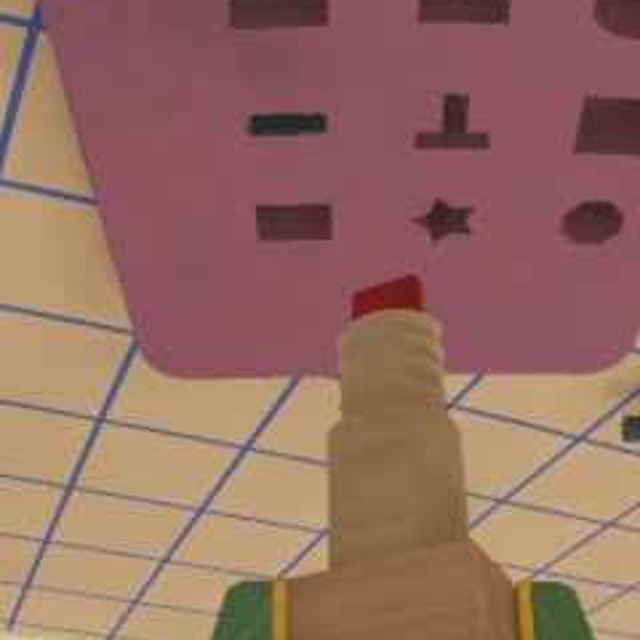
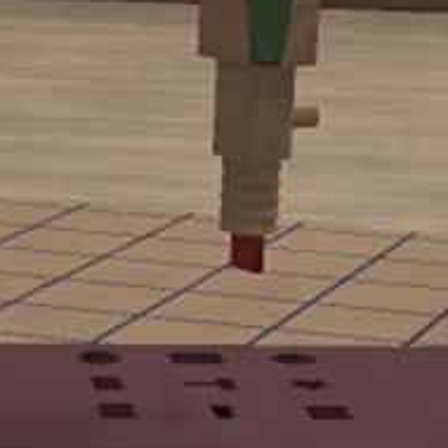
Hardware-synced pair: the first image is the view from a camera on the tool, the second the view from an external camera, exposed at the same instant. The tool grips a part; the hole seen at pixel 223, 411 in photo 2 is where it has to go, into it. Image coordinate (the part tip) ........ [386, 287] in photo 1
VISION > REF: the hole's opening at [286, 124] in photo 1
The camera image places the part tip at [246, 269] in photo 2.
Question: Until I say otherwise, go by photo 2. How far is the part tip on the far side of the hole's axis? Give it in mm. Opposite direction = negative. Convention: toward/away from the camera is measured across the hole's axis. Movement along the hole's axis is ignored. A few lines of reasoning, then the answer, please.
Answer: Photo 2: tip at [246, 269], hole at [223, 411]
Photo 1: tip at [386, 287], hole at [286, 124]
Let g be the gap along the axis, d the offset away from photo 2's camera, and s the offset to the right in photo 2
s ≈ 2.6 mm
In photo 2 it looks 21.8 mm out along the axis: 0.97 g + 0.24 d = 21.8
In photo 1 it looks 10.0 mm across the axis (right is positive): 1.0 d - 0.08 s = 10.0
Solving: g = 19.9 mm, d = 10.2 mm
Final answer: 10.2
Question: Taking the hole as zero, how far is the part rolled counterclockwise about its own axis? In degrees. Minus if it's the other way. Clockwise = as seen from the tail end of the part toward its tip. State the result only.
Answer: 27
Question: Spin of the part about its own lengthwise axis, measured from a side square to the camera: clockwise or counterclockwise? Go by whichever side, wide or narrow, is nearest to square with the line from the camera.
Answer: Counterclockwise
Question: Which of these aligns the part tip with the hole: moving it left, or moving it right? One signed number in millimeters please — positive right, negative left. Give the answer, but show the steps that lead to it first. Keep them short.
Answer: Tip at [246, 269], hole at [223, 411]
Gap along the axis ≈ 19.9 mm
Pushed straight in, it lands at [240, 396]
Its miss has a component of 16.7 px right
Scale that way ≈ 6.49 px/mm
Offset = 16.7 / 6.49 = 2.6 mm
Final answer: -2.6
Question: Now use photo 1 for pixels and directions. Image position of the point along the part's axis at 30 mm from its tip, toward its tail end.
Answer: [399, 564]
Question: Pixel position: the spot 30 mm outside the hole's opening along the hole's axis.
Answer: [284, 348]
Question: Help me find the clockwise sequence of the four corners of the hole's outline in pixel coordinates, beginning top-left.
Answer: [247, 117], [325, 114], [325, 132], [249, 135]
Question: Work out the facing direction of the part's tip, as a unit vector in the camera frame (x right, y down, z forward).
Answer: [0.01, -0.91, 0.41]
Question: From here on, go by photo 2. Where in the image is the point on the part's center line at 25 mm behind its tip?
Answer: [254, 104]
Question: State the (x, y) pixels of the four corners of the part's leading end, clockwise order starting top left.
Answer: [228, 265], [237, 265], [264, 273], [255, 274]
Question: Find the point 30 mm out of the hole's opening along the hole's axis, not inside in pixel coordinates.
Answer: [231, 214]
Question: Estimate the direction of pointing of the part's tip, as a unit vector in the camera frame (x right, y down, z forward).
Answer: [-0.02, 0.94, 0.34]
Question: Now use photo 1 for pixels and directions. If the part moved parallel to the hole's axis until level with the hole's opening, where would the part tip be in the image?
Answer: [377, 148]
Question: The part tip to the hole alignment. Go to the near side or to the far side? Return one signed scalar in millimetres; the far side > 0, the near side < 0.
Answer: -3.9
